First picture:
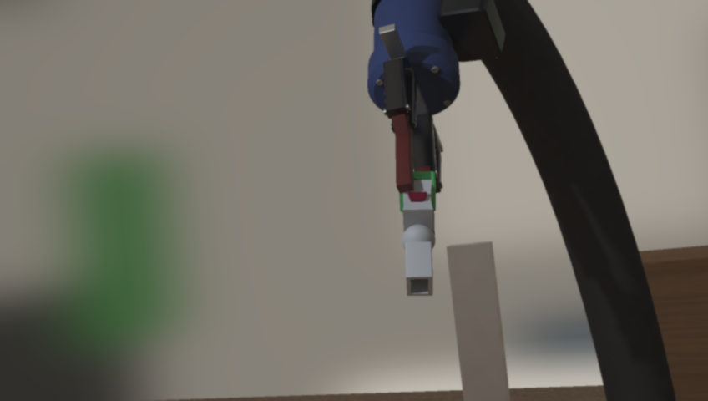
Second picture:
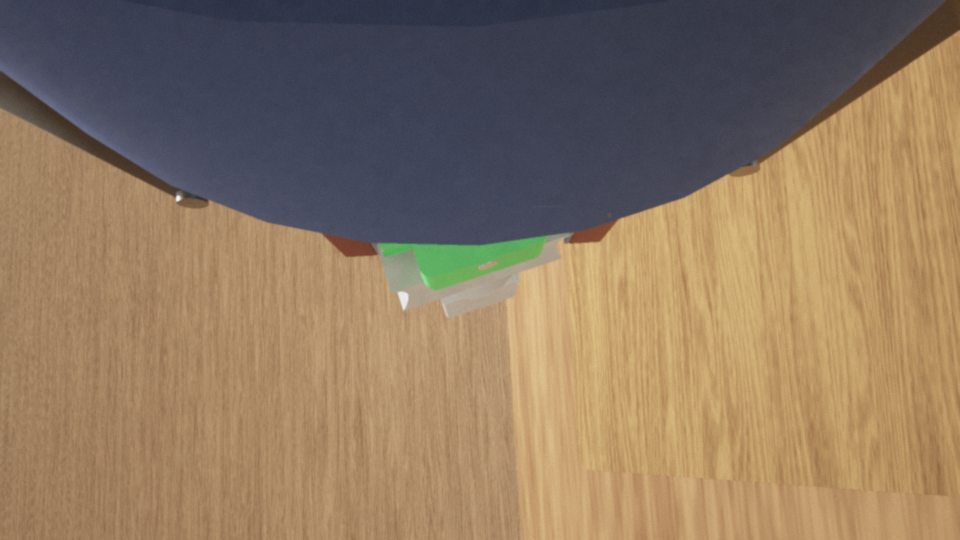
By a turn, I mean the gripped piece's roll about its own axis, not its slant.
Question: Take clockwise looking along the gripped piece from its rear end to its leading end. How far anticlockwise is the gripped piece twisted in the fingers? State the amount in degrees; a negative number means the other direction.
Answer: +15
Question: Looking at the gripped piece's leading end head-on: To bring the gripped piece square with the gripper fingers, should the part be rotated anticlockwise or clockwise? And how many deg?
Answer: 15 degrees anticlockwise
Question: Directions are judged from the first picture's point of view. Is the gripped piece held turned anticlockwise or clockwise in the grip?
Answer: Clockwise
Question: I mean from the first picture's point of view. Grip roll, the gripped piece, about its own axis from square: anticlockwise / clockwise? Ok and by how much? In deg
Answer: 15 degrees clockwise
